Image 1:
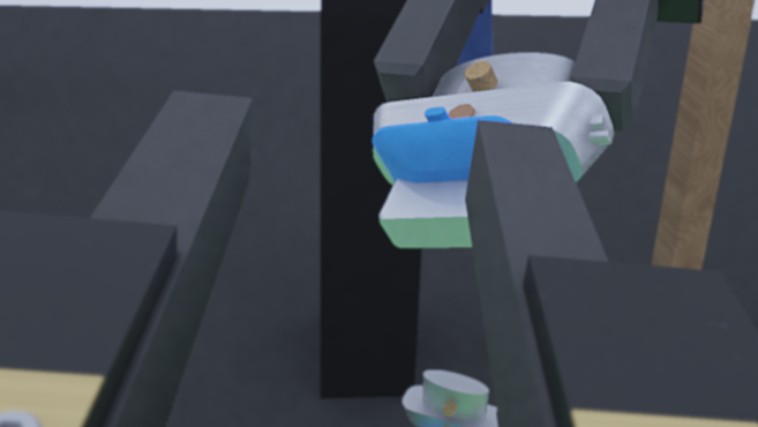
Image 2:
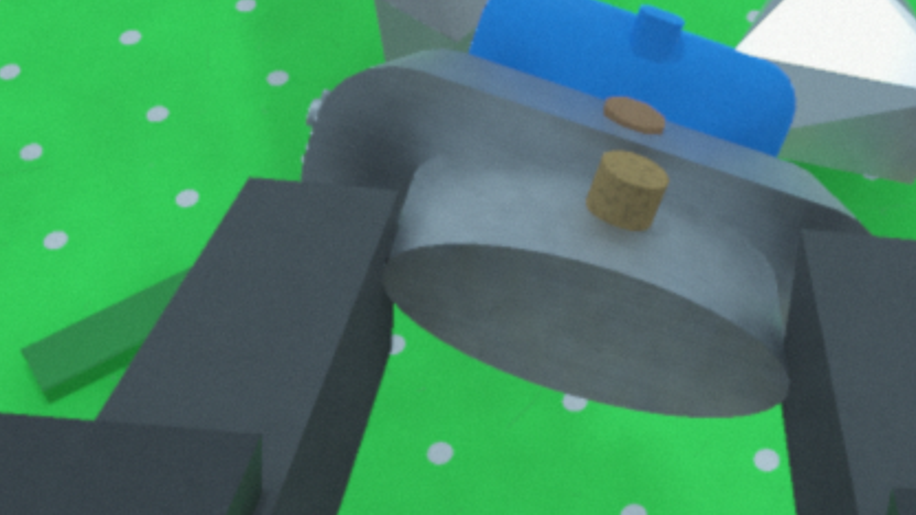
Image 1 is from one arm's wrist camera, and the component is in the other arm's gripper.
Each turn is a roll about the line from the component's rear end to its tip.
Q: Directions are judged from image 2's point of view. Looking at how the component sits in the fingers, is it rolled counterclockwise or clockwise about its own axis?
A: Clockwise
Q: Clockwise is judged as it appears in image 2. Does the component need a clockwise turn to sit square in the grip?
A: No
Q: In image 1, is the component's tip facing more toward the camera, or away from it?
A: Toward
